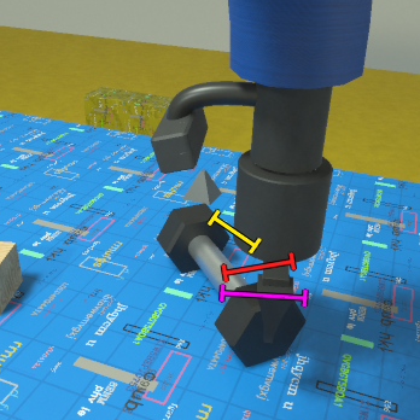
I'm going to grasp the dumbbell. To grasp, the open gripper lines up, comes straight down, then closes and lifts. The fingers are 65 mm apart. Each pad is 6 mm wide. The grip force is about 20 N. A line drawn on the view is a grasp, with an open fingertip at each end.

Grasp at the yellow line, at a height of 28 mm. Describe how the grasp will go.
The fingers miss it, and close on air.
